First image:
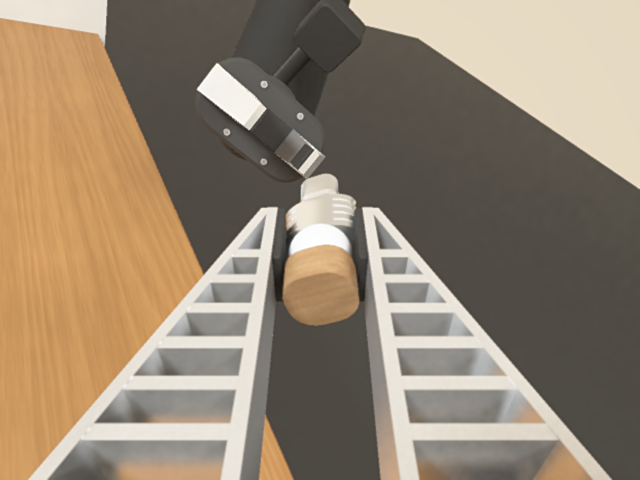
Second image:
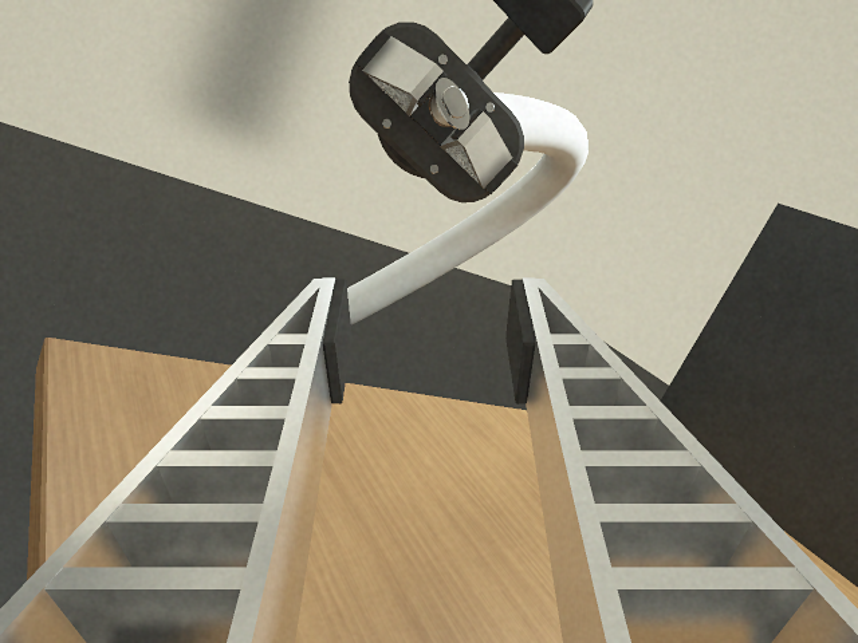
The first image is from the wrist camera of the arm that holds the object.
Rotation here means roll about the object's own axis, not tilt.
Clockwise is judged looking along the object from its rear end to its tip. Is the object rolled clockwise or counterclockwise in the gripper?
counterclockwise

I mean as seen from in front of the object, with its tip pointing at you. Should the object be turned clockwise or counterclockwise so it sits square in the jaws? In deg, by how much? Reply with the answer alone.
counterclockwise, 19 degrees

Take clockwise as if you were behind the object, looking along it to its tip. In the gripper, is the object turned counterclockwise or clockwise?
counterclockwise

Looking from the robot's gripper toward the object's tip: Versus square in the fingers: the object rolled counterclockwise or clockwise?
counterclockwise
